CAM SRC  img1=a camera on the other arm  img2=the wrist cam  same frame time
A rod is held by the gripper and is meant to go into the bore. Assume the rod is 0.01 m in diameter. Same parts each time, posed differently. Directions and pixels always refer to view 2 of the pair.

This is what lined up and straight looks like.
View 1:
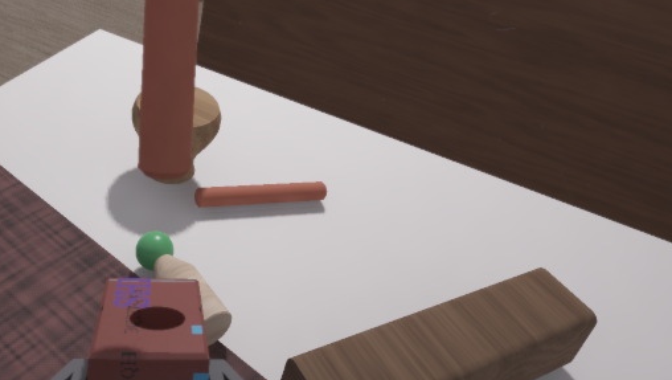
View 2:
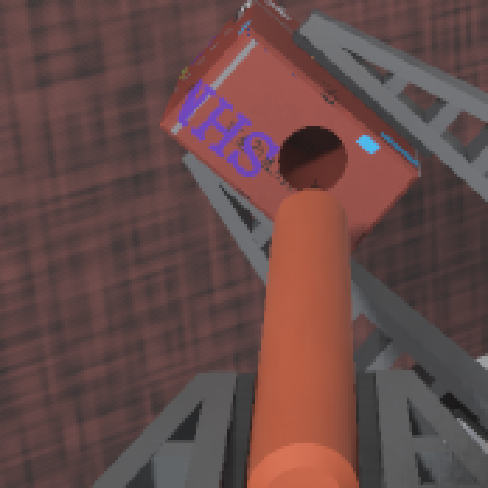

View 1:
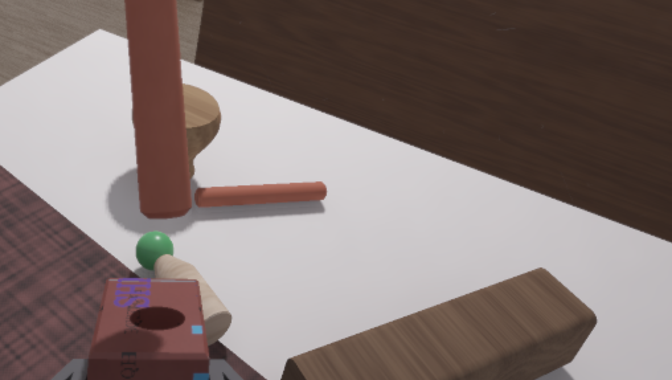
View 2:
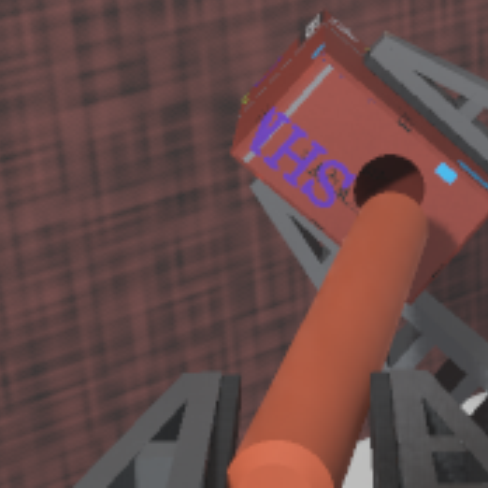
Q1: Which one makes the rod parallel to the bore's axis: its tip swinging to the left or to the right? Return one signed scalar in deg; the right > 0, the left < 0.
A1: -11
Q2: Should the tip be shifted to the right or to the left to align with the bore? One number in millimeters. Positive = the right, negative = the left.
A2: +0.2
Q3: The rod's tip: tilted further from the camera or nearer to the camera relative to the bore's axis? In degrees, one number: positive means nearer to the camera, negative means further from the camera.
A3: -2
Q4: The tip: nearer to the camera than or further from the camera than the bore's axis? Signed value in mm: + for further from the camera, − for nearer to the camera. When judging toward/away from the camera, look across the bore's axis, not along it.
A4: -1.5
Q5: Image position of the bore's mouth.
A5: (389, 189)

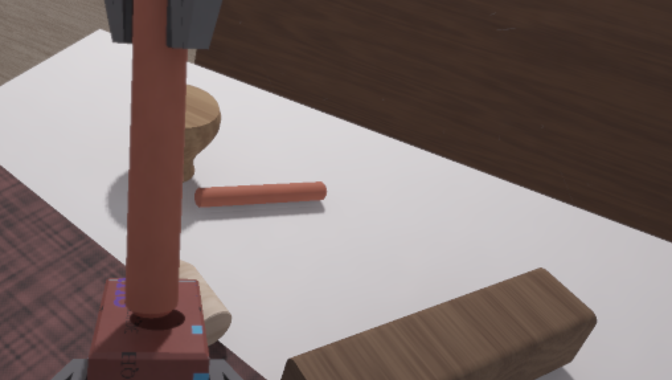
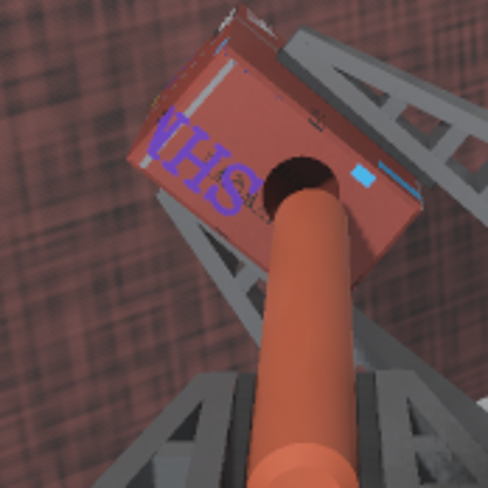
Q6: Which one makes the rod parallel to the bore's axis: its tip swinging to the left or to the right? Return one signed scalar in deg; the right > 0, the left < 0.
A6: 0
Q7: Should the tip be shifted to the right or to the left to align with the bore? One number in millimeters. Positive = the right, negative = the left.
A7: -1.5
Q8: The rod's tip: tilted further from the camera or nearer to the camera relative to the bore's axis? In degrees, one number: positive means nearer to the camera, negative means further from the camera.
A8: +1
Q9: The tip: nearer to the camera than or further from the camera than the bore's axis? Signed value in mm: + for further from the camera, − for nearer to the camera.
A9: +2.8
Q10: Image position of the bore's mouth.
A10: (301, 194)

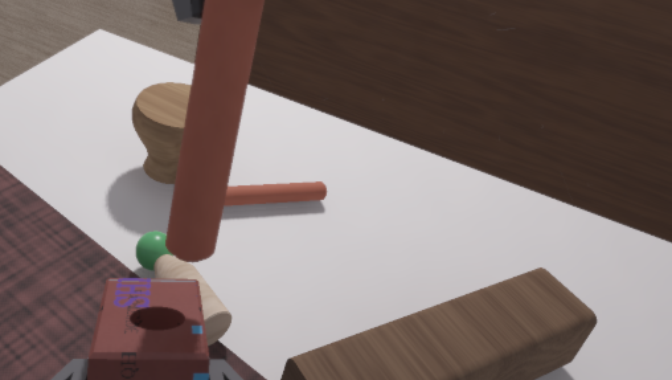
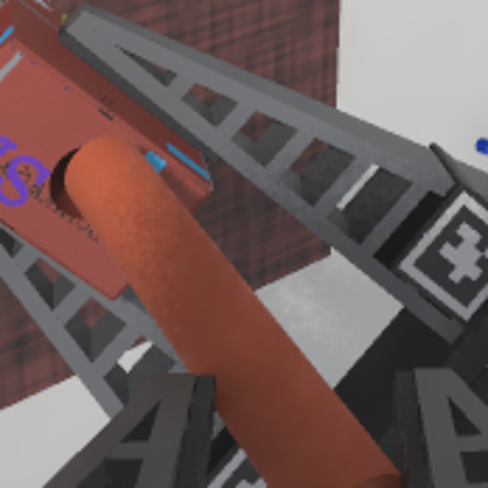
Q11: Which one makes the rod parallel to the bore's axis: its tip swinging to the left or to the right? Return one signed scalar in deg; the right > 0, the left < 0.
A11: +15
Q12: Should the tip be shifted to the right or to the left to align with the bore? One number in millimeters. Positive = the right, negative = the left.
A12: -1.5
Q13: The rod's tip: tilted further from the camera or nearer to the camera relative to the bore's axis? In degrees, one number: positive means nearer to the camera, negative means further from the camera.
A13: +9
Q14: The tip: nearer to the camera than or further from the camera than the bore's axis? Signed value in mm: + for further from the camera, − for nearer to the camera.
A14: -6.9
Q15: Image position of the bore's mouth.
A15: (89, 182)

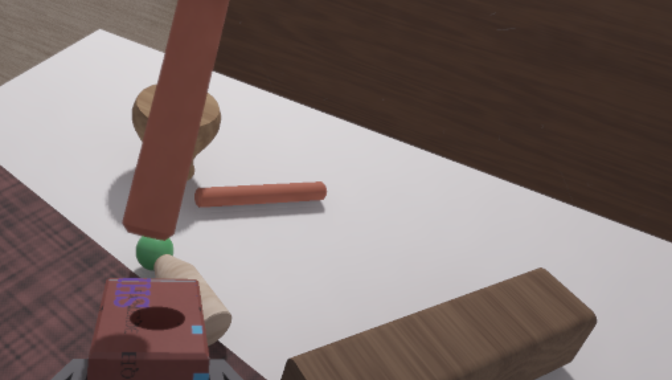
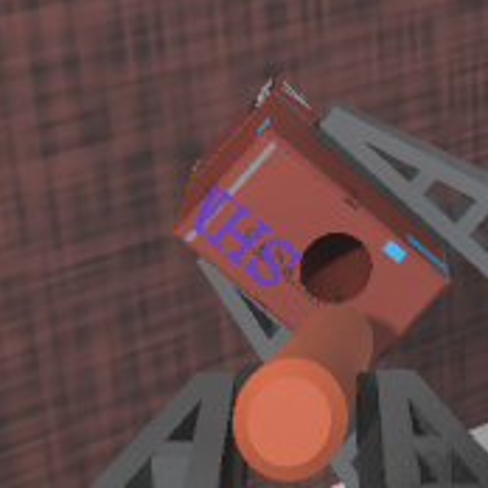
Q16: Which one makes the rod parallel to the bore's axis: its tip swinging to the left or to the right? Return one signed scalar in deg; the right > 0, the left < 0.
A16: -3
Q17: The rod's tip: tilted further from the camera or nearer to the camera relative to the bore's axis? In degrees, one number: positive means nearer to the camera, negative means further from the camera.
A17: -19
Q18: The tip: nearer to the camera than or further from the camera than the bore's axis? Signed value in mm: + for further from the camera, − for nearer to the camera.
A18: +3.8
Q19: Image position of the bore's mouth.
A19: (336, 268)

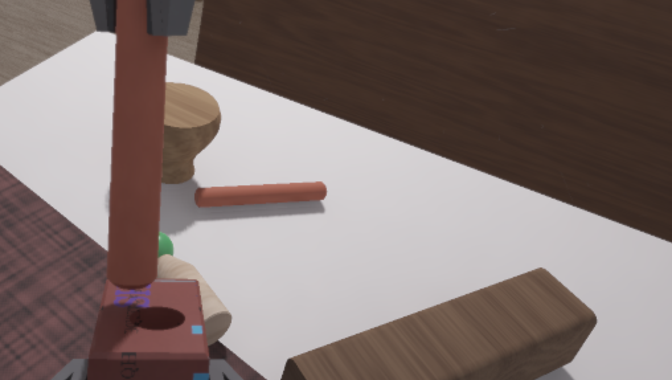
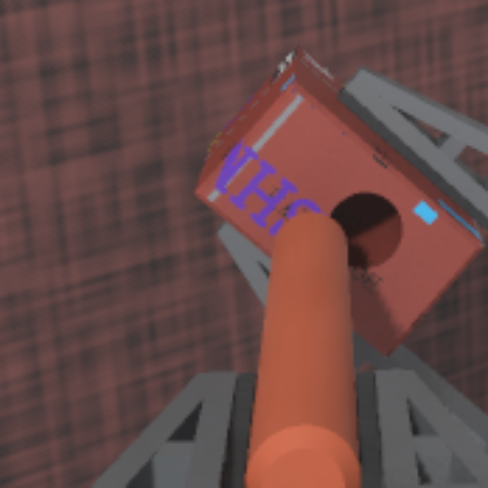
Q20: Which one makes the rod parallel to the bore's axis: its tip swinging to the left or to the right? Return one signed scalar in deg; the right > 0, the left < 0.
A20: 0
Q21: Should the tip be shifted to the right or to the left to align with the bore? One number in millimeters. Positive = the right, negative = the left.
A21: +7.5
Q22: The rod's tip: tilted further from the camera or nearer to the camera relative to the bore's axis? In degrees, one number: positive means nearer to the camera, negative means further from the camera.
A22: 0
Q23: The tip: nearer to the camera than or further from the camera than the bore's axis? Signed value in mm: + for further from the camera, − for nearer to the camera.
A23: +0.2
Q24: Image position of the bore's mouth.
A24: (364, 230)
